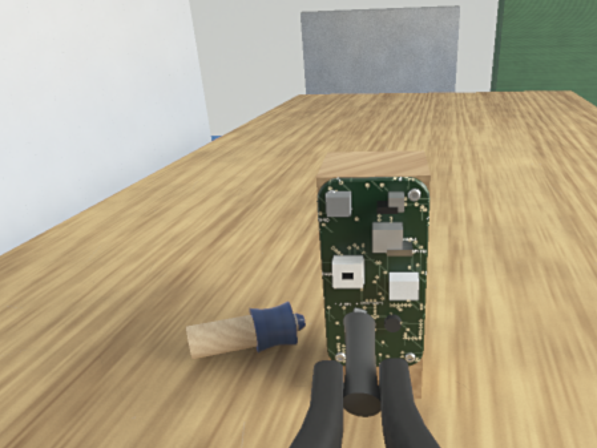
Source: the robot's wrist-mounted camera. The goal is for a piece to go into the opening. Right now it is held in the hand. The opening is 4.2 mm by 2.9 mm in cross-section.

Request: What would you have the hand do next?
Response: Tilt the piece's back end 4° to the left, pivoting on its tip. Twist it 19° anticlockwise, as seen from its back end. Move the piece 6 mm to the left and 5 mm nearer to the camera. Then push it straight in.
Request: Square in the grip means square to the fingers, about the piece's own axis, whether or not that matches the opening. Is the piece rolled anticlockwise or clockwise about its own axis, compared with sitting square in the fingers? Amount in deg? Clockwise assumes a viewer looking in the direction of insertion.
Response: Can't tell exactly from this view: probably between 44° clockwise and 12° clockwise. I'd look again from closer, or from another side.
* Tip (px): (359, 312)
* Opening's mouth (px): (347, 276)
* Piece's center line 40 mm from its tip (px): (361, 386)
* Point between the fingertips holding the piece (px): (361, 375)
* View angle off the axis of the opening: 26°
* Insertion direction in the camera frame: [0.06, -0.50, 0.86]
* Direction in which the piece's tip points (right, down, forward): [-0.01, -0.50, 0.87]
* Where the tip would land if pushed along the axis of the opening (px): (361, 289)
